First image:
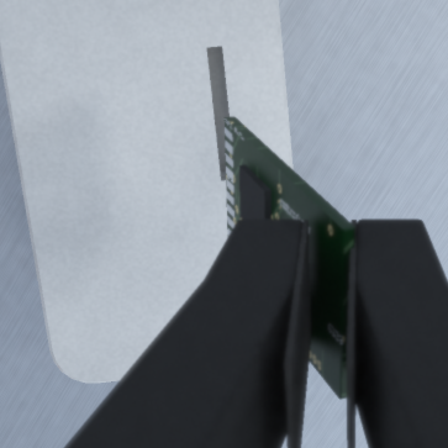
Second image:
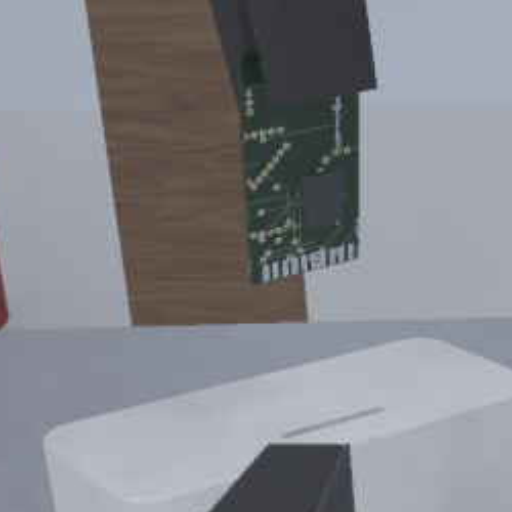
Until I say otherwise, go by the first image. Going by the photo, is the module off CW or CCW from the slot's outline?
It's off 4° CW.
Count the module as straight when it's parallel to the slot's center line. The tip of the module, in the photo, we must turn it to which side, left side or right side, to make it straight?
right
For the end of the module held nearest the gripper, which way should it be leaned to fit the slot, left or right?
left
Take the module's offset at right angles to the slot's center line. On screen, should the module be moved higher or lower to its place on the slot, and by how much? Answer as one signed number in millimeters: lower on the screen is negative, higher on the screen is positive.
+3.8 mm
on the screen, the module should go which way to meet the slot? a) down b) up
b
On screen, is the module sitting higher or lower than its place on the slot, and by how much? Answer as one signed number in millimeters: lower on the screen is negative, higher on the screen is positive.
-3.8 mm
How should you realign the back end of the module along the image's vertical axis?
Tilt it up
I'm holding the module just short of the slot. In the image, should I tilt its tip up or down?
Down
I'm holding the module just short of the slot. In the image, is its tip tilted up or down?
Up
